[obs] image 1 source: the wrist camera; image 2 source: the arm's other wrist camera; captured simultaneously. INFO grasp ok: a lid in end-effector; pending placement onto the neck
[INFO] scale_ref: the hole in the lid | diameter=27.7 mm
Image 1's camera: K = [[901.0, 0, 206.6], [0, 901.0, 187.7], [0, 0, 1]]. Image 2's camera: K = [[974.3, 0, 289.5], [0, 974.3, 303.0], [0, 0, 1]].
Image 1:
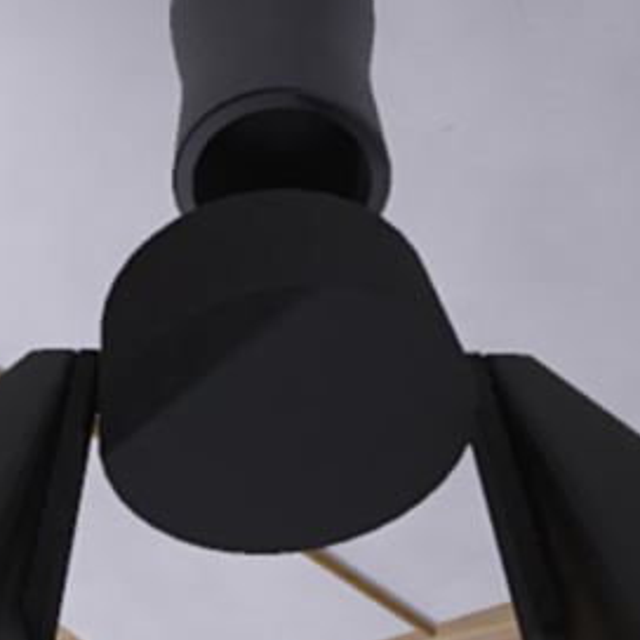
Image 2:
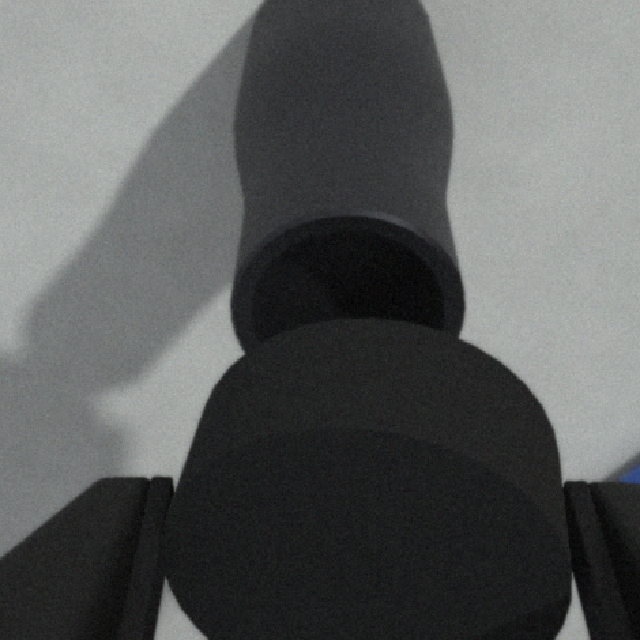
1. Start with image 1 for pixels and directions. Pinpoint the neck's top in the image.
(281, 186)
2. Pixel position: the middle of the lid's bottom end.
(267, 327)
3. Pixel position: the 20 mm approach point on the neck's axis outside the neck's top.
(287, 297)
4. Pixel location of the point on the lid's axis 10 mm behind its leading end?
(283, 404)
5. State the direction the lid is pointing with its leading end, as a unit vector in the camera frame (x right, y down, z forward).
[-0.08, -0.54, 0.84]
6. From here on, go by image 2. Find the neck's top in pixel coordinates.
(347, 315)
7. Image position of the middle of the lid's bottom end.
(374, 462)
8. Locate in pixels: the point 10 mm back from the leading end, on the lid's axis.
(364, 547)
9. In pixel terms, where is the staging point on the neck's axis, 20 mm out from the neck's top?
(350, 435)
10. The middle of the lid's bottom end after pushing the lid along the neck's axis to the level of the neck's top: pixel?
(366, 312)
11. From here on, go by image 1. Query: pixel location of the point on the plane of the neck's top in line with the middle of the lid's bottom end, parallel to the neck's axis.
(263, 189)
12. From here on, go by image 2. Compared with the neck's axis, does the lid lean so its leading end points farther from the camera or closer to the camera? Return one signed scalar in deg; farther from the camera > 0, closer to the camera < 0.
-0.6
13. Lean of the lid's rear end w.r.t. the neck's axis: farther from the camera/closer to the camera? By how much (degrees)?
farther, 0.6°
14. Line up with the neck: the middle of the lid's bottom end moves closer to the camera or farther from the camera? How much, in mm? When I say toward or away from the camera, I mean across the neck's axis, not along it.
farther, 0.3 mm
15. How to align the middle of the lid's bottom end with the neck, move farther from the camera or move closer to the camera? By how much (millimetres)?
farther, 0.3 mm
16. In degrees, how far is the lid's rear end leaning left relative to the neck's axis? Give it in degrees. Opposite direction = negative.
+6.8
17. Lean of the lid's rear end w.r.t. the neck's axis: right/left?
left
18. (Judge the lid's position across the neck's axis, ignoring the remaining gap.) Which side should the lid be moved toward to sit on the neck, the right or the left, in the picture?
left
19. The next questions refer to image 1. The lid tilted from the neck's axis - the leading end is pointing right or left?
left
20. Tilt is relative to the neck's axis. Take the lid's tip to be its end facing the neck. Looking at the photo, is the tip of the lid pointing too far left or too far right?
It's pointing too far left.
